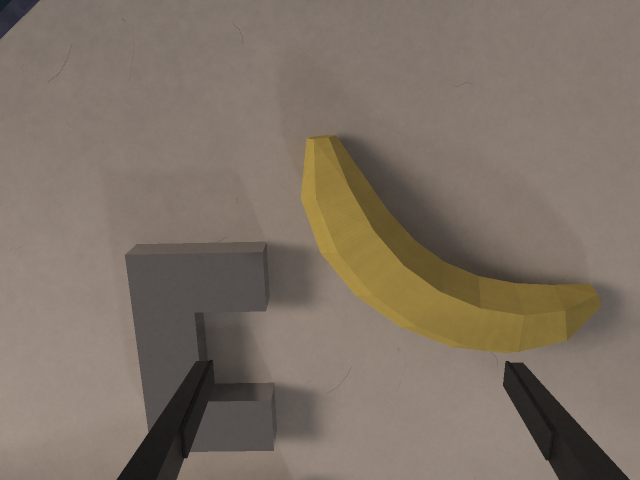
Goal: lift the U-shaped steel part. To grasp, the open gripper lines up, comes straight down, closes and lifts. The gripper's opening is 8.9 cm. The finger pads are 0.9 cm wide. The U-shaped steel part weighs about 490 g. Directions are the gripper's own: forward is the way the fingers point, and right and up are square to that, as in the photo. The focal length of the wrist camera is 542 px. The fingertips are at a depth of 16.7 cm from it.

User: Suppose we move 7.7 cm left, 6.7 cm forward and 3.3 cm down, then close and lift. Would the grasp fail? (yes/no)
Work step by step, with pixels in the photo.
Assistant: Open fingertips: (75, 359) and (275, 360)
Their height above the table: 1.2 cm
Way in: clear.
The fingers overlap it by 0.3 cm from their tips.
Width at the pads: 2.6 cm
Once gripped, the pads press on it head-on.
Weight: about 490 g
Center of mass: (197, 350), 1.2 cm horizontally from the middle of where it's gripped
The pads can hold that.
Answer: no

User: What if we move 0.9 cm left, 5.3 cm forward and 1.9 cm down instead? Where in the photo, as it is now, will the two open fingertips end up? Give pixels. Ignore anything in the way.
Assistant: (221, 345) and (438, 346)

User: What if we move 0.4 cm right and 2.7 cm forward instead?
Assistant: (241, 332) and (492, 333)

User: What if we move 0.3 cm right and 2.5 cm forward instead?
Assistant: (237, 335) and (491, 336)
